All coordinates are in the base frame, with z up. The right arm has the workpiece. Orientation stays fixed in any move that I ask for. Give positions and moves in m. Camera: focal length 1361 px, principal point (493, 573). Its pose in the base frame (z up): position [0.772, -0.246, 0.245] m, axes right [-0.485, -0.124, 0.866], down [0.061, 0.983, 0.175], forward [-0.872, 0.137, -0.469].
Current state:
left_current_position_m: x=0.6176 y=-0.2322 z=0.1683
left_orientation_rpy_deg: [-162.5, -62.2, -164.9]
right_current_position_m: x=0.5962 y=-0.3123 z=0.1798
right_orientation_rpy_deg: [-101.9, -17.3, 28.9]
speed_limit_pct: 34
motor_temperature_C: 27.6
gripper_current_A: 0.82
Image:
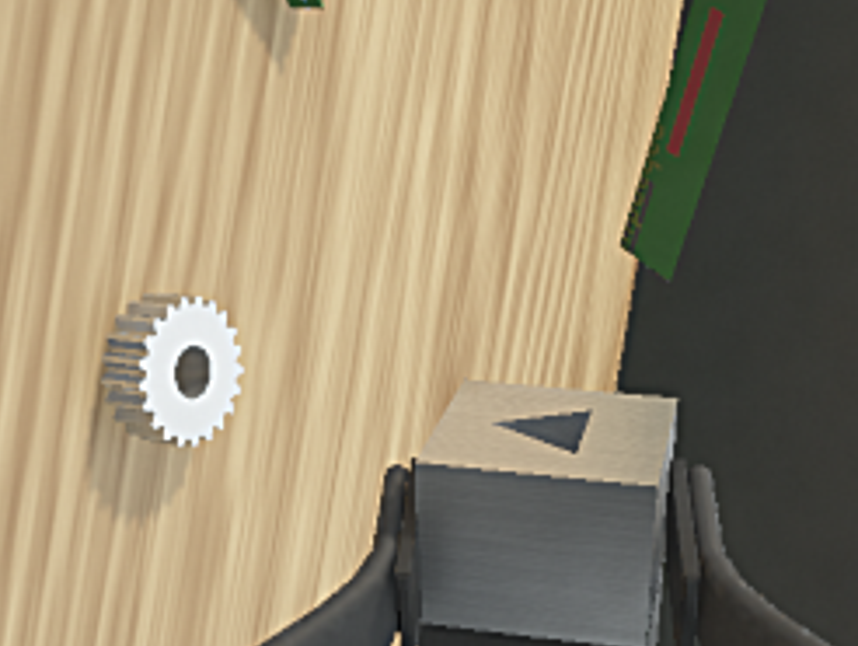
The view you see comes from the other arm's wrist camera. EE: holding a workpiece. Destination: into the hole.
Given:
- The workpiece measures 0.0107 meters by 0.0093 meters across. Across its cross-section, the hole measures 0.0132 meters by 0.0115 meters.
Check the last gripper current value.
0.82 A
